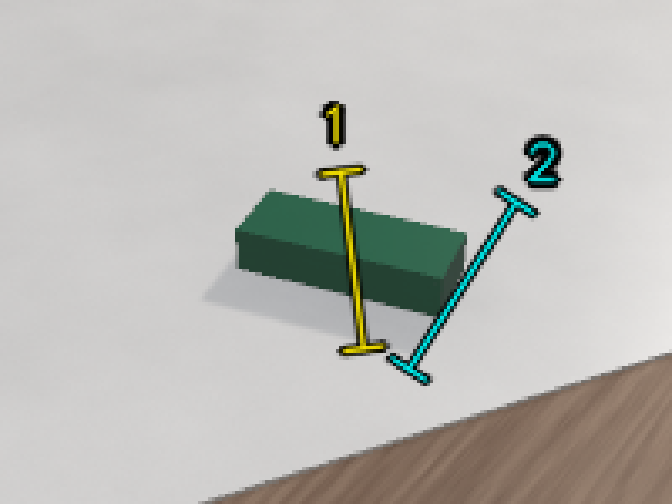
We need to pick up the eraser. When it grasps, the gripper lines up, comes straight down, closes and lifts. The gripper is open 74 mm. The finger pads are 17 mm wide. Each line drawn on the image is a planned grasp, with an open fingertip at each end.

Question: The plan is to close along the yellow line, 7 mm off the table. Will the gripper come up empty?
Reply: No
